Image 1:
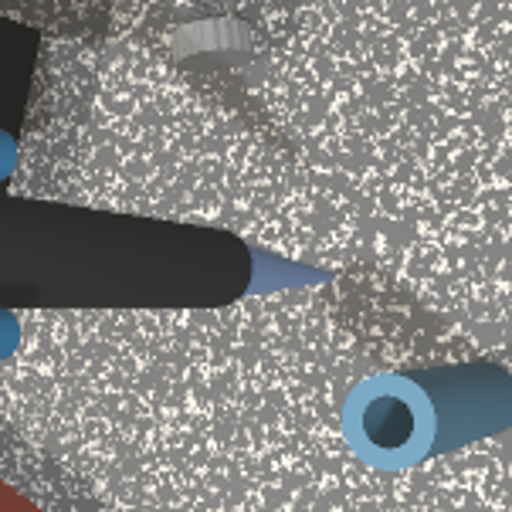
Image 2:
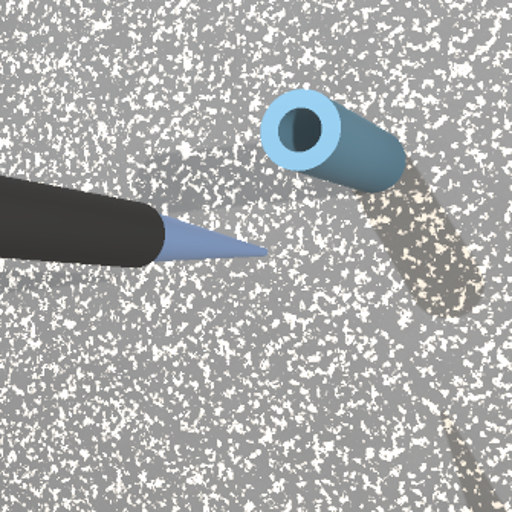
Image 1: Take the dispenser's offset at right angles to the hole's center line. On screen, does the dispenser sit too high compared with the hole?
Yes

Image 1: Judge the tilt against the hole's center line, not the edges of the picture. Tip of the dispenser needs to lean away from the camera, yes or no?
No

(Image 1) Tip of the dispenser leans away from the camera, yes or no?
Yes

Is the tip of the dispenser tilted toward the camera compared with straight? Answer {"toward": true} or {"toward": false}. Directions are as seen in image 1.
{"toward": false}

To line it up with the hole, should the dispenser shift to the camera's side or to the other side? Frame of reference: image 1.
the camera's side

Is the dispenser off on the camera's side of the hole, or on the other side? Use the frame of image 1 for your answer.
the other side
